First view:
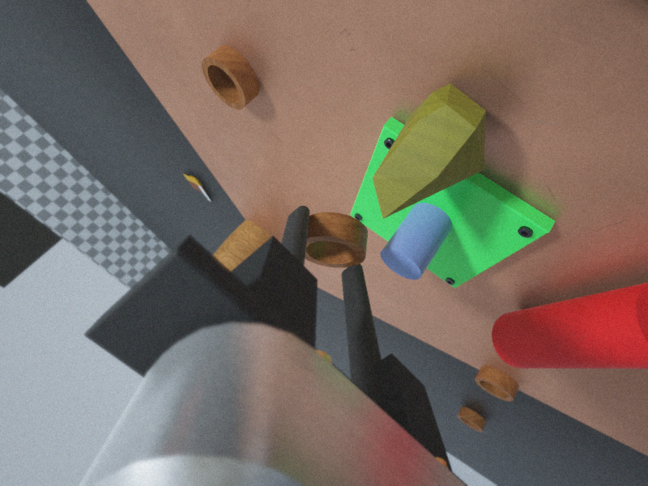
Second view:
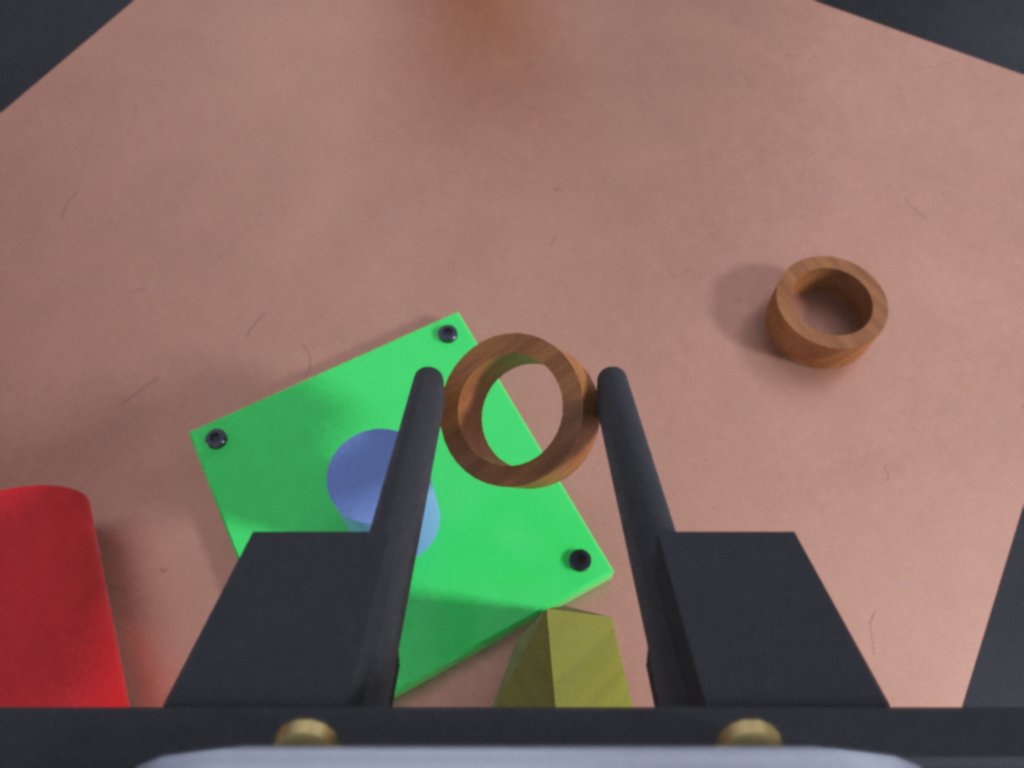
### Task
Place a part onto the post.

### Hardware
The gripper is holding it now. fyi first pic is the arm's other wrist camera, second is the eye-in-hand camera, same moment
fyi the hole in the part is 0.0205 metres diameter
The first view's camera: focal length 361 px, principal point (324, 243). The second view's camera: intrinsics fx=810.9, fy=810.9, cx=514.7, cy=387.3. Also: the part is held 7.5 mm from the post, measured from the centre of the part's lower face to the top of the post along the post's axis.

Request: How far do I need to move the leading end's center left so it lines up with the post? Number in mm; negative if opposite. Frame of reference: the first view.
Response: -31.0
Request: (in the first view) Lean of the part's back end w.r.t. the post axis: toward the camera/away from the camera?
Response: toward
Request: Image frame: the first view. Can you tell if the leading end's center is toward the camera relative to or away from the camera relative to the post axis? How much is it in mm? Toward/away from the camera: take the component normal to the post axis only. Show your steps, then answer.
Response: The first view: leading end at (334, 230), post at (400, 264)
The second view: leading end at (530, 416), post at (377, 474)
Let g be the gap along the axis, d the offset away from the first view's camera, and s the offset to the right in the first view
s ≈ -31.0 mm
In the first view it looks 3.3 mm out along the axis: 0.9 g + 0.43 d + 0.05 s = 3.3
In the second view it looks -1.1 mm out along the axis: 0.39 g + 0.92 d - 0.01 s = -1.1
Solving: g = 7.7 mm, d = -4.8 mm
Final answer: toward, 4.8 mm
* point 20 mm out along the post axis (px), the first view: (375, 300)
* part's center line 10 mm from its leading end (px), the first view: (331, 251)
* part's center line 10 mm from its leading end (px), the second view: (510, 409)
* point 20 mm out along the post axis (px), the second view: (360, 433)
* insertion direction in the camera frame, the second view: [0.00, 0.46, 0.89]
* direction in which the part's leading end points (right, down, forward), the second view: [0.37, 0.15, 0.92]
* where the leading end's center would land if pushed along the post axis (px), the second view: (529, 431)
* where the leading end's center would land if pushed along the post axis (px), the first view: (344, 217)
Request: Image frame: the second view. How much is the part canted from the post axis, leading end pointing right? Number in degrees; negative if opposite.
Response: 25
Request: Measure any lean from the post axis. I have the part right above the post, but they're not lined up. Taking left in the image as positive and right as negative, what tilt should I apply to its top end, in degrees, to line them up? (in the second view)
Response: -25°
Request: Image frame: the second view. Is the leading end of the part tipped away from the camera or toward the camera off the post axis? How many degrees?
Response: away, 14°
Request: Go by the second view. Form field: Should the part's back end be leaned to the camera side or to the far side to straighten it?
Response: The back end should be leaned 14° to the far side.
